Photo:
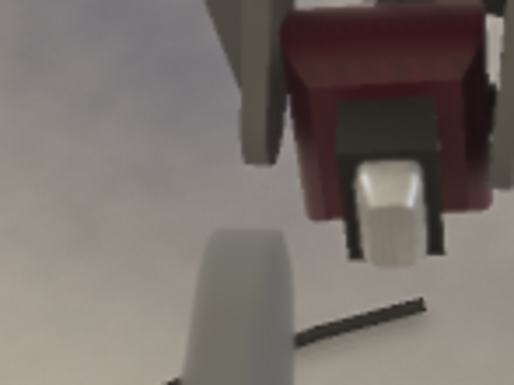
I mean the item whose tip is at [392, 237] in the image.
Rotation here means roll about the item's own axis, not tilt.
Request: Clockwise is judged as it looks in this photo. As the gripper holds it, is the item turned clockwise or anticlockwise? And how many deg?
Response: Anticlockwise, 7 degrees

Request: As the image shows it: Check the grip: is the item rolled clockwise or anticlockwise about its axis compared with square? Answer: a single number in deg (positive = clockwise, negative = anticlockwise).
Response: -7
